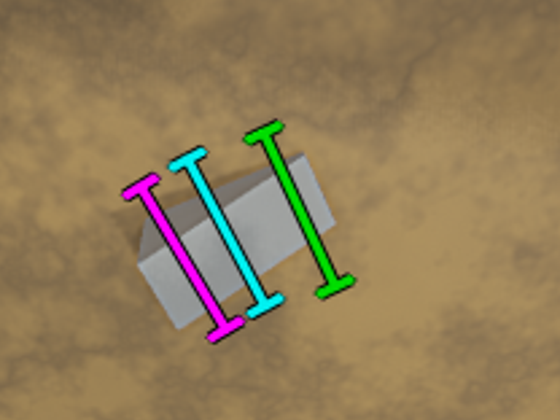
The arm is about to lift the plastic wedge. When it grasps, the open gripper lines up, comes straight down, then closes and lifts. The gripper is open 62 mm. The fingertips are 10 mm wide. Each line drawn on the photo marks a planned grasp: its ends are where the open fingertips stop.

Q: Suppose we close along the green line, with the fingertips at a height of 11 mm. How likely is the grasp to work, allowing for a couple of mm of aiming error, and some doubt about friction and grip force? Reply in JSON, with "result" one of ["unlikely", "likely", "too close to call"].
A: {"result": "unlikely"}
